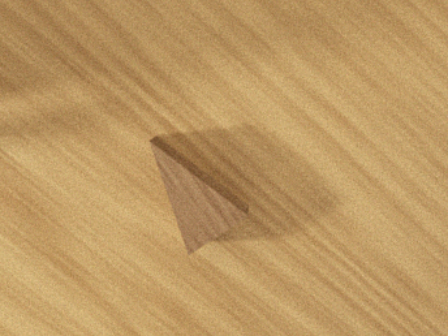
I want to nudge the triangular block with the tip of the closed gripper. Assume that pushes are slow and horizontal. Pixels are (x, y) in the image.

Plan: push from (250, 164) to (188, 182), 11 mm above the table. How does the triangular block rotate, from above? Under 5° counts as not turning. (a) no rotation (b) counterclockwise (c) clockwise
b
